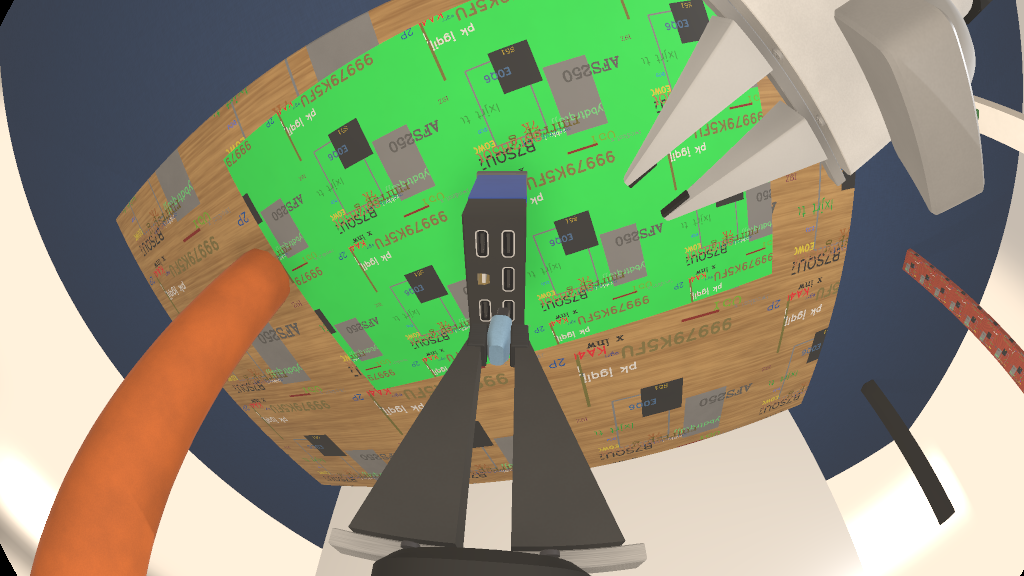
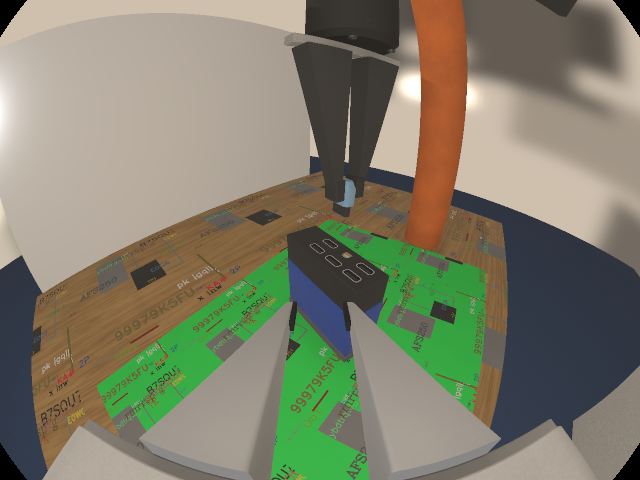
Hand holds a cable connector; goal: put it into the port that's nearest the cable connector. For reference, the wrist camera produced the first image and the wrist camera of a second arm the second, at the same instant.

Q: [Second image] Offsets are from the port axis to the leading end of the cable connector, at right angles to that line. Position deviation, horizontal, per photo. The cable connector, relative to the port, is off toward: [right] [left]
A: Right

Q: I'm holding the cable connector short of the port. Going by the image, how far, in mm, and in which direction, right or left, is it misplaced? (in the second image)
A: 3.4 mm, right

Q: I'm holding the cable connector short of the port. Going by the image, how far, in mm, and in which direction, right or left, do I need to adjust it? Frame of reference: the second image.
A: 3.4 mm, left

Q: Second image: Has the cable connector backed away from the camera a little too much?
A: No

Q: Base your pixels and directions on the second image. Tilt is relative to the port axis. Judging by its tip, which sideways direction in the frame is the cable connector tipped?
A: Left

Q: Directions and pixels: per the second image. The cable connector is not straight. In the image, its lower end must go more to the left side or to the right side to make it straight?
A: right

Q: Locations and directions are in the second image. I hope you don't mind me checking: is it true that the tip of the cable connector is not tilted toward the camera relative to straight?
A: No

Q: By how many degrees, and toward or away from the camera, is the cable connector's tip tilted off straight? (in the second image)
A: 3.2 degrees, toward the camera.
